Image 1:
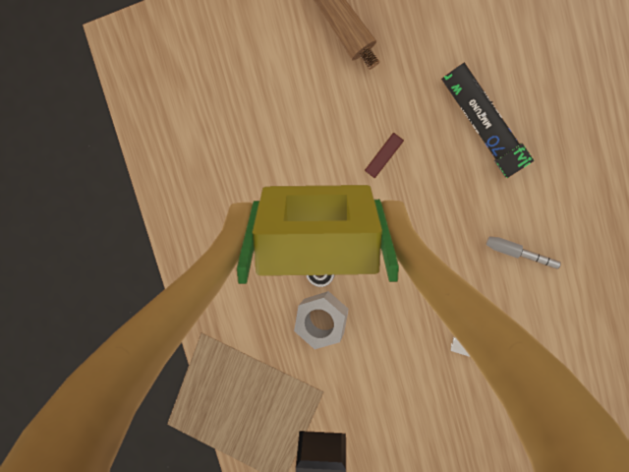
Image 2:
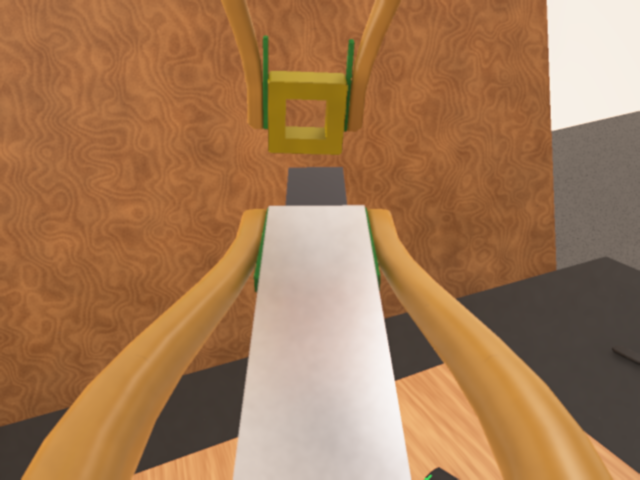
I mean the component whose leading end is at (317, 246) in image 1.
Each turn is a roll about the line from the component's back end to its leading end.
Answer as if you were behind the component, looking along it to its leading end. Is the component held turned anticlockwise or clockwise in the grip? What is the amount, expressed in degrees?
0°

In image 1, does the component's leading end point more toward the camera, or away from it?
Away
